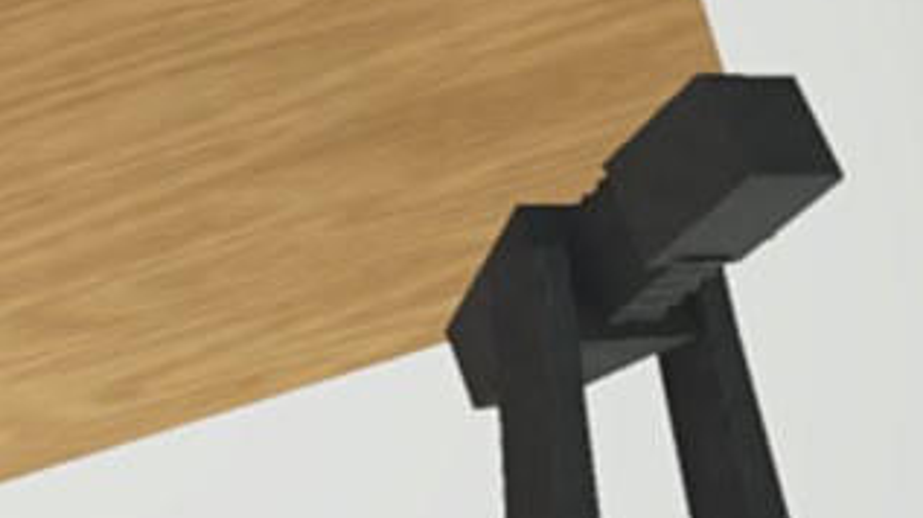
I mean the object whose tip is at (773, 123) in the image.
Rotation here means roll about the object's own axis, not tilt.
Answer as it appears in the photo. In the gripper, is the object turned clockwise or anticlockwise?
clockwise
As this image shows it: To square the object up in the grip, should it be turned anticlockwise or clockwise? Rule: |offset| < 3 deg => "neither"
anticlockwise
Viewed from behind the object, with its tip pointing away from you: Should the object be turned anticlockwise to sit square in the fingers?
no
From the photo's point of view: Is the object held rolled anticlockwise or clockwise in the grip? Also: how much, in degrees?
5 deg clockwise
